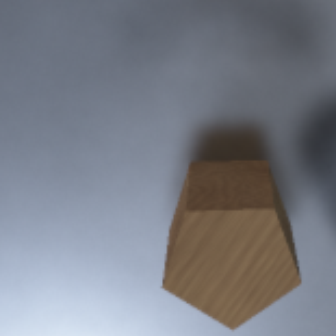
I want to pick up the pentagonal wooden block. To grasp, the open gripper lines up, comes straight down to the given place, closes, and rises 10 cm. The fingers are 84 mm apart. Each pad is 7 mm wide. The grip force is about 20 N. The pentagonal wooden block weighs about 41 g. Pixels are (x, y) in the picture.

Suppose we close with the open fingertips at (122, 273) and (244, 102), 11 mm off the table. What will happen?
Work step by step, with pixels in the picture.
Way in: clear.
The fingers overlap it by 33 mm from their tips.
They only catch its edge, so the first finger pushes it aside.
Answer: A finger catches its edge, and pushes it aside.
